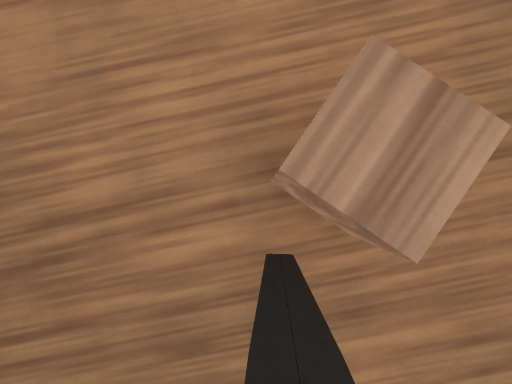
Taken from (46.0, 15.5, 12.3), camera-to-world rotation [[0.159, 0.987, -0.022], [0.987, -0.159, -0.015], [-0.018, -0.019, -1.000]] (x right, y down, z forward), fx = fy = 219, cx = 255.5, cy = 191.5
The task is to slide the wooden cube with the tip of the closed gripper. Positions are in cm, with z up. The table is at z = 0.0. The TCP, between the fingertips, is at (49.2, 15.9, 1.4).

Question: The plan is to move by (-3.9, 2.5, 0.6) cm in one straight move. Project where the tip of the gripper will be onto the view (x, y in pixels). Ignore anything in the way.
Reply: (320, 171)

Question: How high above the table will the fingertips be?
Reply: 2.0 cm

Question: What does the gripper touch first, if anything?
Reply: The wooden cube

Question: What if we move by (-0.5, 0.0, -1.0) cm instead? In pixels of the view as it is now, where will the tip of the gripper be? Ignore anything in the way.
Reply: (275, 242)
